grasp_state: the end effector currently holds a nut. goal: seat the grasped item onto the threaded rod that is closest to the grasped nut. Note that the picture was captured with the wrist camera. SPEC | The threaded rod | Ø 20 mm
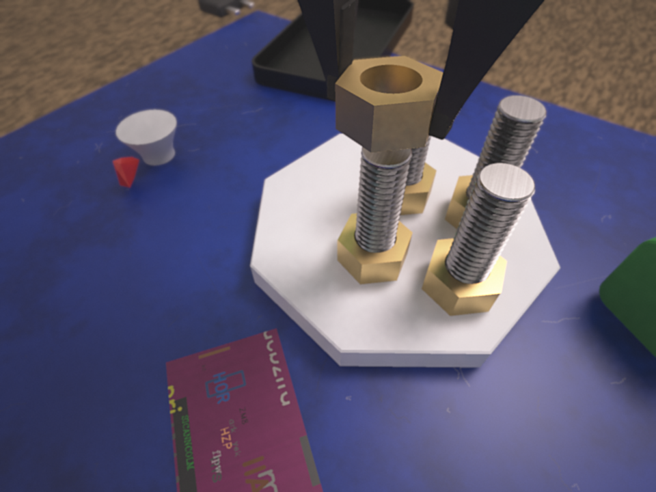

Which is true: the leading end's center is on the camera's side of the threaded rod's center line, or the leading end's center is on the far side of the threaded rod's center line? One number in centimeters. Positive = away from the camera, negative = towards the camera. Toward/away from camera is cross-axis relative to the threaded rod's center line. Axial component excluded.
0.03
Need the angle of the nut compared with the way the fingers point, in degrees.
6 degrees
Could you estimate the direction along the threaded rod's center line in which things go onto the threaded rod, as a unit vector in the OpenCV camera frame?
[0.01, 0.62, 0.78]
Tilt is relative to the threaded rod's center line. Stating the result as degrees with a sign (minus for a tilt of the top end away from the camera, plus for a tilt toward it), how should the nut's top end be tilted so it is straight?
+3°
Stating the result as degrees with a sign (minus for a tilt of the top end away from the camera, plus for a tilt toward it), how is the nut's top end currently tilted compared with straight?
-3°
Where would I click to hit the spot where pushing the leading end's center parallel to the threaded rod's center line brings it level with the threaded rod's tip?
(383, 148)
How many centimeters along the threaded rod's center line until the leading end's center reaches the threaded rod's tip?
1.06 cm
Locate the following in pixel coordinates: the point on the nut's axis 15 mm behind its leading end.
(390, 84)
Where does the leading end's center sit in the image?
(386, 124)
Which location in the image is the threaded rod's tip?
(386, 149)
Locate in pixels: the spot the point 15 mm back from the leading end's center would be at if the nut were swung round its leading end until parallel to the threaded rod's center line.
(391, 85)
